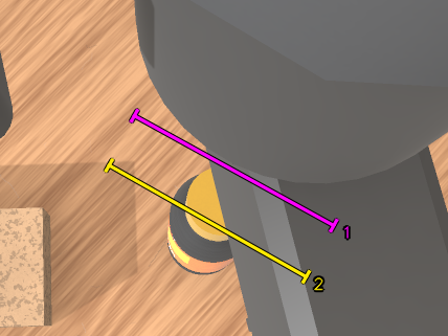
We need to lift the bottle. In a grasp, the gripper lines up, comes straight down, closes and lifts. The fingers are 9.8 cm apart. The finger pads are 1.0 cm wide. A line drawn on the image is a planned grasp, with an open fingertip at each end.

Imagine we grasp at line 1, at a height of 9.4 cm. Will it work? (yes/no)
no
